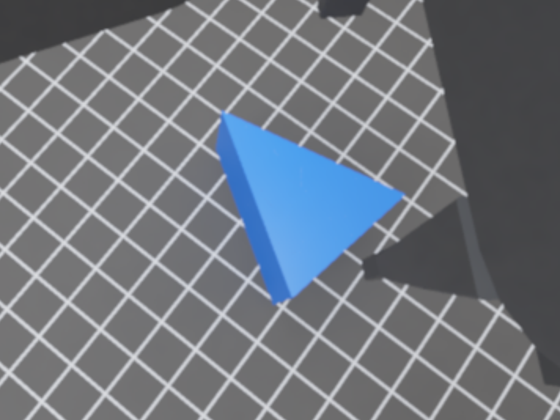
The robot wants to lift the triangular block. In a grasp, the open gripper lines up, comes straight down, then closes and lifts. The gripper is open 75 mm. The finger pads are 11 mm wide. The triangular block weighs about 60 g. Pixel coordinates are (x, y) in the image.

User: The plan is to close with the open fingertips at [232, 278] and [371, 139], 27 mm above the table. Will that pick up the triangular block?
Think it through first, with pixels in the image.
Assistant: Way in: clear.
The fingers overlap it by 11 mm from their tips.
Width at the pads: 41 mm
Once gripped, the pads press on it about 25° from head-on.
Weight: about 60 g
Center of mass: [294, 211], 2 mm horizontally from the middle of where it's gripped
The pads can hold that.
Answer: Yes
